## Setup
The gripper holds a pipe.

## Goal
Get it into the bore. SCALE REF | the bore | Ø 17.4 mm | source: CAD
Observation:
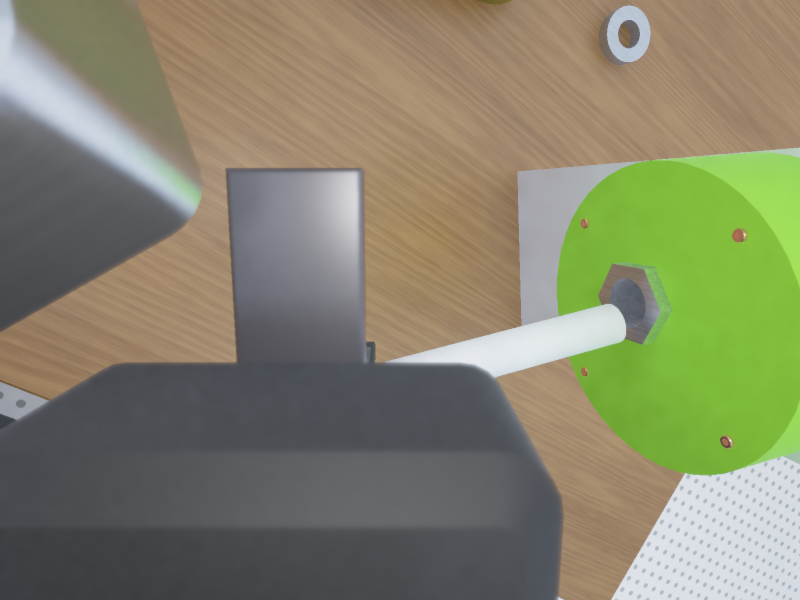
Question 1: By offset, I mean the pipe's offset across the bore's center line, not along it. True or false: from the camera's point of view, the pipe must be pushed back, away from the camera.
False
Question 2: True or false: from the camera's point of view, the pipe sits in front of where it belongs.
False
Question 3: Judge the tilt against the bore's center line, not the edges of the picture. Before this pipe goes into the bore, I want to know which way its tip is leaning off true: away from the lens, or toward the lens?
Toward the lens
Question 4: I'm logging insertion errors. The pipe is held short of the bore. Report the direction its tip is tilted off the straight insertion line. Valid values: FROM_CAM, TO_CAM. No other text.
TO_CAM
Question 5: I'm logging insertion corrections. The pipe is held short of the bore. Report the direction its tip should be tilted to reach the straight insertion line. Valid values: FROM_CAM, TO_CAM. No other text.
FROM_CAM
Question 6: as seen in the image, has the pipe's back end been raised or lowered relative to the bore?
it's been lowered.
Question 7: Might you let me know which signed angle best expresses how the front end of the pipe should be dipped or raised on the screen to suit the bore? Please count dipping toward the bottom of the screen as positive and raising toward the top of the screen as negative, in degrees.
+4°
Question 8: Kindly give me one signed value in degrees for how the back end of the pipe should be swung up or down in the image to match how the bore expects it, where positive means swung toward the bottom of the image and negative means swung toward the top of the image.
-4°
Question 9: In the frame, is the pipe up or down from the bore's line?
It's down from the line in the frame.
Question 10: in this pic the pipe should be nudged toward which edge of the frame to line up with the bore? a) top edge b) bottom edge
a
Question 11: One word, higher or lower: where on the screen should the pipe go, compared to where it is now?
higher
